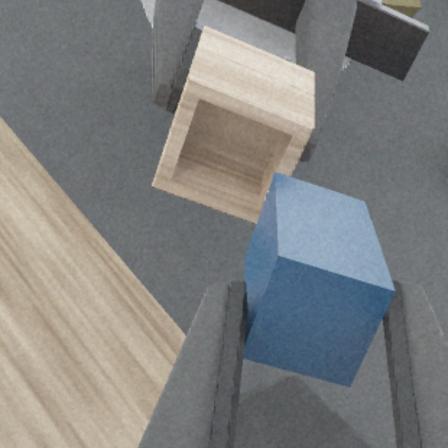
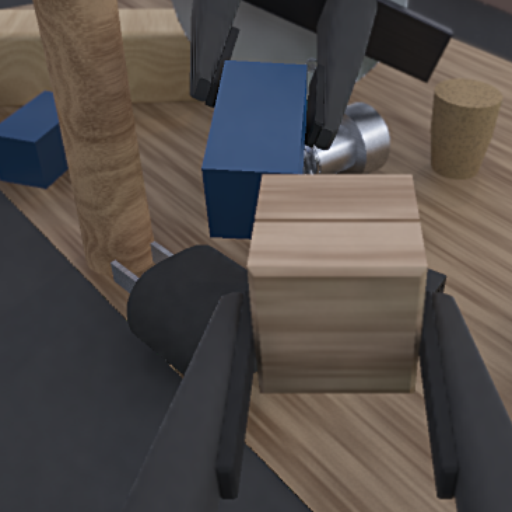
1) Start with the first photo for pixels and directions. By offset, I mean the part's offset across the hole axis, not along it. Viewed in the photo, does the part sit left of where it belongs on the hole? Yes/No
No
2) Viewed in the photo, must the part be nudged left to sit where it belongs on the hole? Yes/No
Yes
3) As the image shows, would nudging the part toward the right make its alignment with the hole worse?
Yes
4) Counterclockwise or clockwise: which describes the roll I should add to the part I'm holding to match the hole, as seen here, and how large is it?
Clockwise, 3°.
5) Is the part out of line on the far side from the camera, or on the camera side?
On the far side from the camera, 6.2 mm.
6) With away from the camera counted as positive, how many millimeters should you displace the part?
-6.2 mm
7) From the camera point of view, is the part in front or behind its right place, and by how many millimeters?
Behind, 6.2 mm
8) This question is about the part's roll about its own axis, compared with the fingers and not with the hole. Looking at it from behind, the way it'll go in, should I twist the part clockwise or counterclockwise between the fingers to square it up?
counterclockwise
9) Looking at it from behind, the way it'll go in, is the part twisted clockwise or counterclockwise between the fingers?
clockwise
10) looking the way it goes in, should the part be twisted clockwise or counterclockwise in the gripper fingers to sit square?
counterclockwise
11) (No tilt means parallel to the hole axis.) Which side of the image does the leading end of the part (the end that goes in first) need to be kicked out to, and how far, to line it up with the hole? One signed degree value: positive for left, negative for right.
-2°
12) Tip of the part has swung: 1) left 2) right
1
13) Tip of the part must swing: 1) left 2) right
2
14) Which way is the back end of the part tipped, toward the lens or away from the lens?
Toward the lens
